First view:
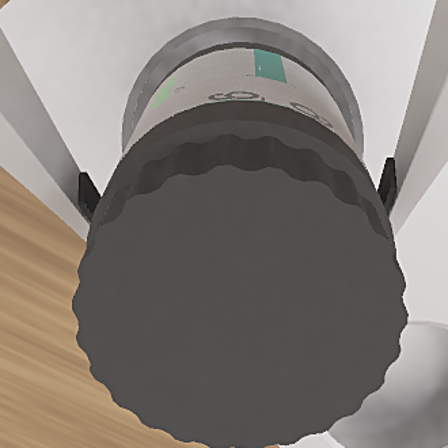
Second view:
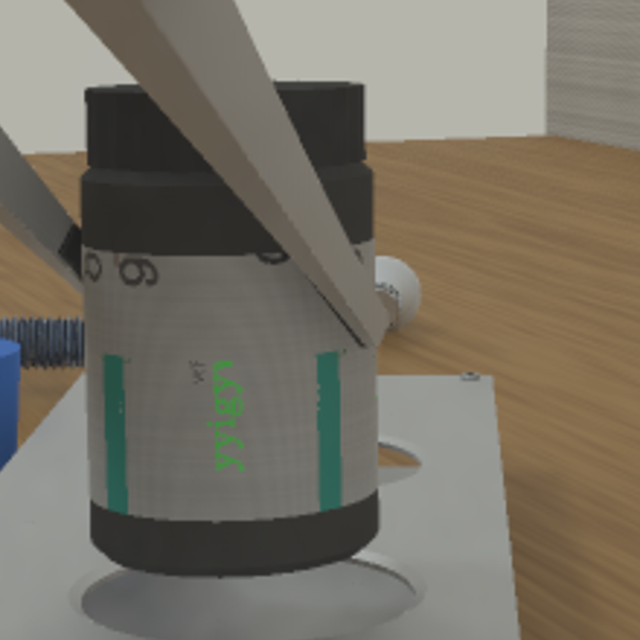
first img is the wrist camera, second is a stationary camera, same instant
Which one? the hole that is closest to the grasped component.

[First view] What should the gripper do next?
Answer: It's lined up and straight, so guide it straight in.
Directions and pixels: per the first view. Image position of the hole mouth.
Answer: (242, 154)
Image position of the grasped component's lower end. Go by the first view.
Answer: (243, 153)
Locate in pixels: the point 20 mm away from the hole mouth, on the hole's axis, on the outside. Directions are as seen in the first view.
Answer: (239, 182)
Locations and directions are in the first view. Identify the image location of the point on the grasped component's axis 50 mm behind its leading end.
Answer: (242, 249)
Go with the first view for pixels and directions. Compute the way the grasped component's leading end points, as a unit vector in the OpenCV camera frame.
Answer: [-0.02, -0.59, 0.80]
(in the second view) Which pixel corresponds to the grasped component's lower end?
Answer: (236, 543)
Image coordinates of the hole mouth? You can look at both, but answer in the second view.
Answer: (249, 588)
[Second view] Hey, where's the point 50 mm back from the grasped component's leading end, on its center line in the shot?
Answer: (229, 239)
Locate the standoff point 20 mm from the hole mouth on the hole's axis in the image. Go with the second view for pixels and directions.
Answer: (248, 469)
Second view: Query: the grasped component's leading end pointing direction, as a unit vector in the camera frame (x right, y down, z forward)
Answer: [0.01, 0.99, 0.11]
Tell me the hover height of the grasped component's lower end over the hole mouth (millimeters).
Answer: 8.1 mm
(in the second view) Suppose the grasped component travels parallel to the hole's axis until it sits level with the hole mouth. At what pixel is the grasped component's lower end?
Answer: (236, 592)
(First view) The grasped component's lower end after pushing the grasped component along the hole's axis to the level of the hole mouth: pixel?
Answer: (244, 143)
